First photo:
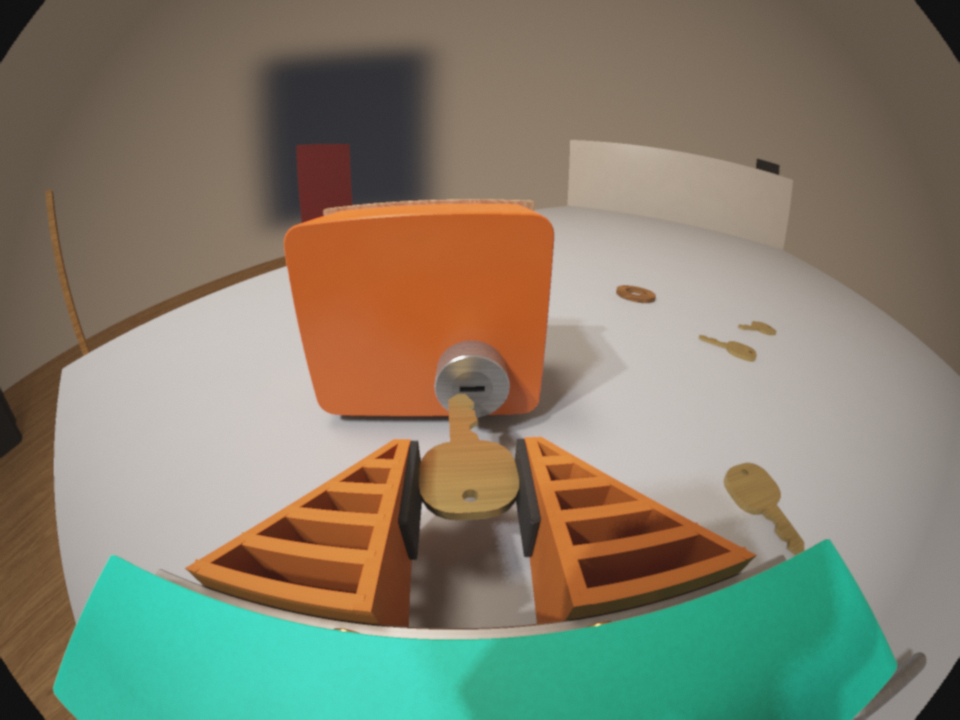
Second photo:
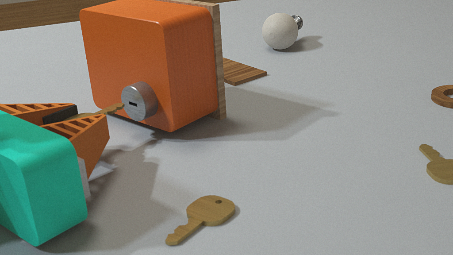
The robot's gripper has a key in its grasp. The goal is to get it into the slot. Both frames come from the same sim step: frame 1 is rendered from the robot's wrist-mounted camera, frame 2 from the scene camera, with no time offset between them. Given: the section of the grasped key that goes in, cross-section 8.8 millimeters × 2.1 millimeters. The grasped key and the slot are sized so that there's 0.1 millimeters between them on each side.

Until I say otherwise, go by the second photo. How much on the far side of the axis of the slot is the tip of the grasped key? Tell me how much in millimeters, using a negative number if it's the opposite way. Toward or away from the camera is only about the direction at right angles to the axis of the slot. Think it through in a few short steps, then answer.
The second photo: leading end at (123, 104), slot at (133, 104)
The first photo: leading end at (461, 396), slot at (472, 389)
Let g be the gap along the axis, d the offset away from the second photo's camera, and s the offset downward in the second photo
s ≈ -2.4 mm
In the second photo it looks 6.5 mm out along the axis: 0.82 g + 0.57 d = 6.5
In the first photo it looks -3.8 mm across the axis (right is positive): -0.91 d + 0.41 s = -3.8
Solving: g = 5.8 mm, d = 3.1 mm
Answer: 3.1
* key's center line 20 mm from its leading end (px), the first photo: (464, 435)
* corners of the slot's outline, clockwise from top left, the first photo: (459, 386), (484, 386), (484, 391), (459, 392)
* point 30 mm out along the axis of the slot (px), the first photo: (474, 447)
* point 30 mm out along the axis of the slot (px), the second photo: (99, 118)
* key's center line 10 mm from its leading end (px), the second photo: (112, 109)
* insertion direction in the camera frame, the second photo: [0.66, -0.35, 0.67]
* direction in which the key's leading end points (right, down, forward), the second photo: [0.62, -0.36, 0.70]
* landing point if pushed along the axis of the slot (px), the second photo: (129, 101)
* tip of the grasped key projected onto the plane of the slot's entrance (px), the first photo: (461, 387)
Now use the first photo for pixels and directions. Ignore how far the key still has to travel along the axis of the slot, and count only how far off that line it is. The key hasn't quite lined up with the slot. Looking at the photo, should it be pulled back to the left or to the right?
It should be pulled back to the right.
